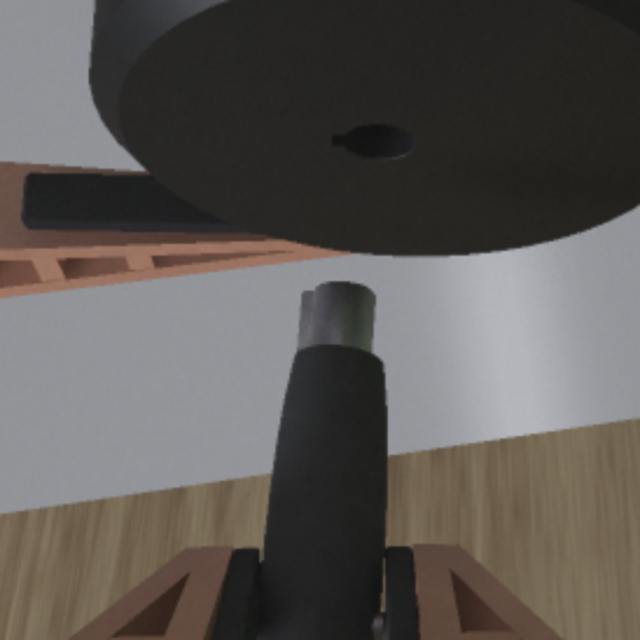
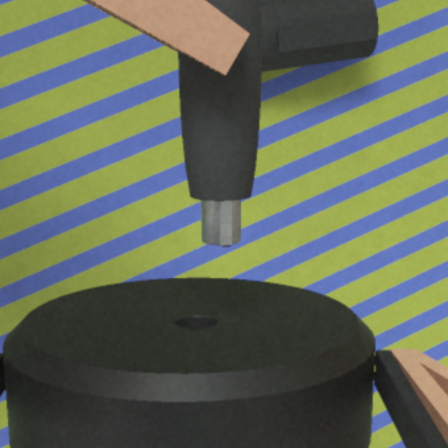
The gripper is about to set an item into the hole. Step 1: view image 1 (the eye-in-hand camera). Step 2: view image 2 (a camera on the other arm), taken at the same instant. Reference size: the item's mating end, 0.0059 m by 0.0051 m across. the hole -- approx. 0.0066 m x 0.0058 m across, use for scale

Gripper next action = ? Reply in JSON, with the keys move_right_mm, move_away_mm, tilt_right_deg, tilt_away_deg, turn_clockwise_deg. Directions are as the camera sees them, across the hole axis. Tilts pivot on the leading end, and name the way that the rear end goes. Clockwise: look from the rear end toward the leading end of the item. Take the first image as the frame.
{"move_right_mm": 2.4, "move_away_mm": -3.5, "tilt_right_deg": 2, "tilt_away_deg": 0, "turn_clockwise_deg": 11}
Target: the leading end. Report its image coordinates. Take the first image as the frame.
x=344, y=293
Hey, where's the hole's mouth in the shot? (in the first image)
x=379, y=142
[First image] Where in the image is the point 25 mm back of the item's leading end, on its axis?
x=320, y=599
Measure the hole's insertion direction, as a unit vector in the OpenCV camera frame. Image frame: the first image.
[0.02, -0.96, 0.29]
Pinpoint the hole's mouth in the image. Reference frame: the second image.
x=196, y=321
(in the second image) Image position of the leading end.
x=221, y=241
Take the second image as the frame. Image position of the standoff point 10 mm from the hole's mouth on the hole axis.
x=195, y=249
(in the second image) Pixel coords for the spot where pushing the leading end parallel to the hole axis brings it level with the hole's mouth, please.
x=221, y=327
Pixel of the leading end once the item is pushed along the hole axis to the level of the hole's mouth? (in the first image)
x=349, y=161
